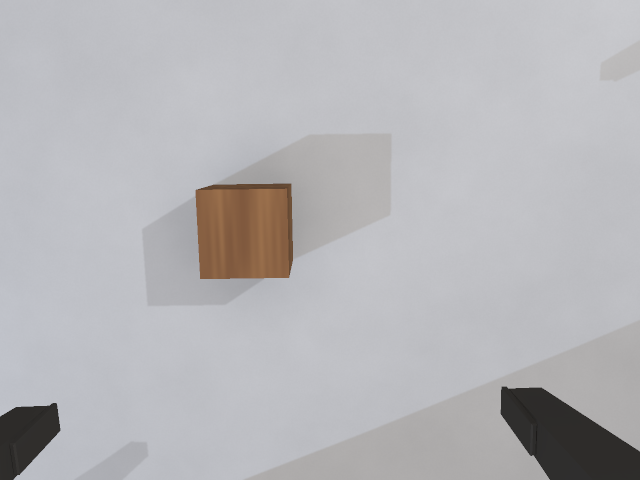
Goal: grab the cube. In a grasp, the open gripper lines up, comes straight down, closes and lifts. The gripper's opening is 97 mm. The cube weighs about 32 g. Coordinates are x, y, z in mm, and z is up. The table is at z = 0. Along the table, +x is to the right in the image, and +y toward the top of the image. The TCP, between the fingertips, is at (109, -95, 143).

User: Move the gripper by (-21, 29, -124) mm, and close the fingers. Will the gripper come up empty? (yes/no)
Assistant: no

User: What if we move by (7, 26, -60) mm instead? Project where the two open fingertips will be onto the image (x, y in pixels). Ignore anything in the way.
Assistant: (165, 248) and (460, 237)

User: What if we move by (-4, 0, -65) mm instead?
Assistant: (140, 320) and (420, 310)

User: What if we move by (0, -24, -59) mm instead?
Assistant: (151, 392) and (434, 382)

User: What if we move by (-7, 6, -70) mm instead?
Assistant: (136, 300) and (410, 290)

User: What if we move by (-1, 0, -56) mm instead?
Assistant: (140, 329) and (434, 318)
